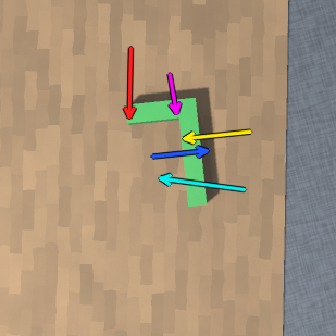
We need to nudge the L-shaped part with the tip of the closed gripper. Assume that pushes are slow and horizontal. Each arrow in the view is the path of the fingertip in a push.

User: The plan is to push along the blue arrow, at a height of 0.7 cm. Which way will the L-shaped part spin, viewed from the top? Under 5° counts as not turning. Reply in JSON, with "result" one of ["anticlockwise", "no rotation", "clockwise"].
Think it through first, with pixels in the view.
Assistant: The push goes from (153, 156) to (206, 150).
In the view, it goes mostly right.
The center of mass is at (179, 139).
The push's line passes below the center of mass.
Pushing right, below the center of mass, turns it counterclockwise.
Answer: {"result": "anticlockwise"}
